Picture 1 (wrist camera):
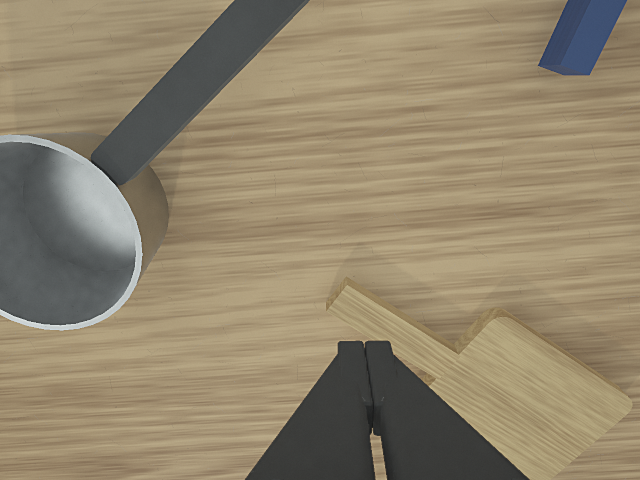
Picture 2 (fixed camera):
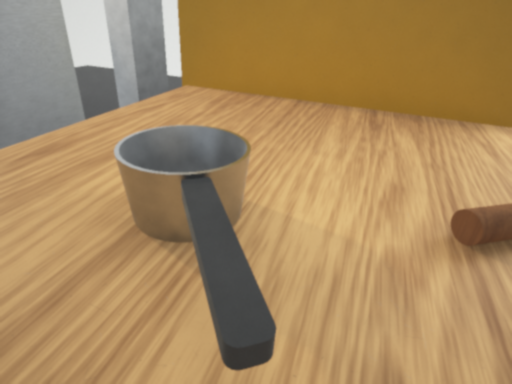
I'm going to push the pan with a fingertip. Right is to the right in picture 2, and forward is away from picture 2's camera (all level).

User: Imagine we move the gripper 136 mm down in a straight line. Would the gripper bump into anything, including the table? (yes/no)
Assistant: no
